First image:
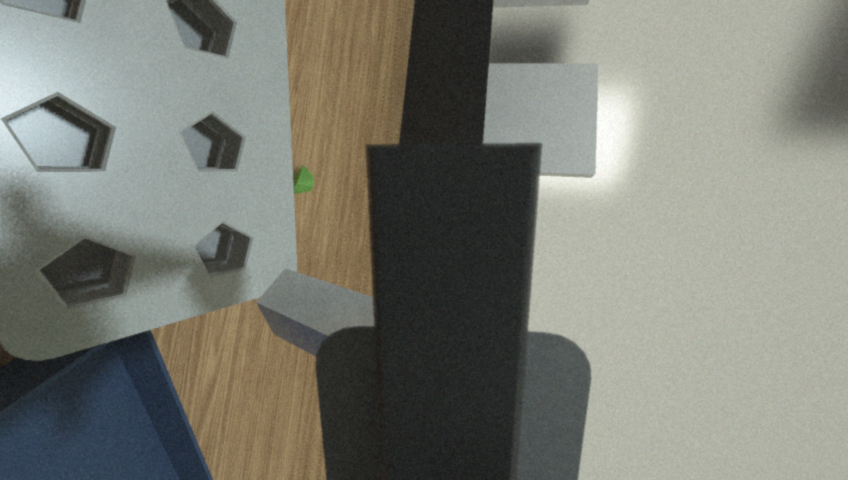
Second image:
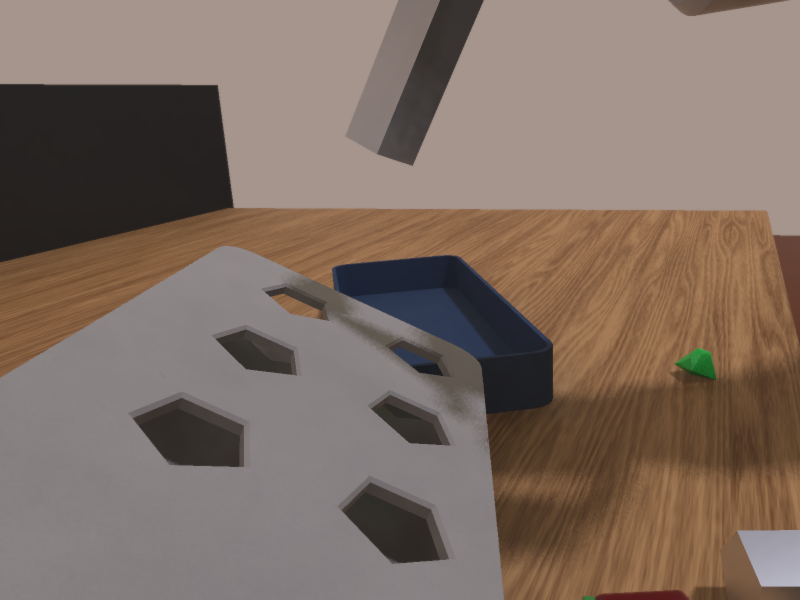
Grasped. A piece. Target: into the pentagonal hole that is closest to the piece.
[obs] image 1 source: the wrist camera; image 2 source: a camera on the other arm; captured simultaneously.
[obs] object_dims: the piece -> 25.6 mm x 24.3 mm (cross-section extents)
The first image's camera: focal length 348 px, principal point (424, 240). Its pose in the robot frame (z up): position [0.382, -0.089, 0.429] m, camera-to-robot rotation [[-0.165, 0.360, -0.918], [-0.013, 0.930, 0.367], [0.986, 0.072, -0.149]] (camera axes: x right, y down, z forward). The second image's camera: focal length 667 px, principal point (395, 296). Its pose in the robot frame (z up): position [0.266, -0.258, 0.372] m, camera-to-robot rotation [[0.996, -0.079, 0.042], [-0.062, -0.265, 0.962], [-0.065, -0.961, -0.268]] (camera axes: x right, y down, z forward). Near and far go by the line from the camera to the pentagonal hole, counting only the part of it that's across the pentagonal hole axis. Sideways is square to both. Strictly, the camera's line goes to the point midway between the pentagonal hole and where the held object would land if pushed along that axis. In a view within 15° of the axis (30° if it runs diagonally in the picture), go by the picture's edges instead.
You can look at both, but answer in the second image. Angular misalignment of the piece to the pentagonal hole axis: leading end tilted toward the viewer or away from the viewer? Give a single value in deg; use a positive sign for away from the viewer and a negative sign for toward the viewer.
+1
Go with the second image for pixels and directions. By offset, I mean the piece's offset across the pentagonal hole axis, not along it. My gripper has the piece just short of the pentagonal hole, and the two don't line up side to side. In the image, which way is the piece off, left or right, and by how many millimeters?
Right, 4.9 mm
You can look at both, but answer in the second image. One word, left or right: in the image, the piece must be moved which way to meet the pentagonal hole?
left
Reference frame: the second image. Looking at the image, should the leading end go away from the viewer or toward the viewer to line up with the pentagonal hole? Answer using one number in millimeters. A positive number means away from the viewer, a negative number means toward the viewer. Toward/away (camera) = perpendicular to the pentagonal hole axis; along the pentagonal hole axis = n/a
-7.4
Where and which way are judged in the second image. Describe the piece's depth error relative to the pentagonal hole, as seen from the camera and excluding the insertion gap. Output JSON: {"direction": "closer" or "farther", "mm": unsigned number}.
{"direction": "farther", "mm": 7.4}
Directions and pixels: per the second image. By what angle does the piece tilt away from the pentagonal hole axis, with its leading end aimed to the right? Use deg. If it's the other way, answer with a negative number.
+1
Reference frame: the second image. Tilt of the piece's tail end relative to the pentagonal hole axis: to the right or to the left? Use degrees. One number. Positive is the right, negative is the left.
-1
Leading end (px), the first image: (288, 300)
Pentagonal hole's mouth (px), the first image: (225, 250)
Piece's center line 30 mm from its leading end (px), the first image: (340, 322)
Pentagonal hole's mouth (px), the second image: (299, 301)
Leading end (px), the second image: (379, 150)
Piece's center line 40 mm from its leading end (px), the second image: (425, 38)
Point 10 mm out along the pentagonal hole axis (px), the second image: (309, 277)
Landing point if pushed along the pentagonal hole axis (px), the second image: (314, 300)
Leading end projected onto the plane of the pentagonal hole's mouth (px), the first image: (218, 267)
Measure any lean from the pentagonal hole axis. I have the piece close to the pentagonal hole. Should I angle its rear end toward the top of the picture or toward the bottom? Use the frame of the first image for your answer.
Bottom
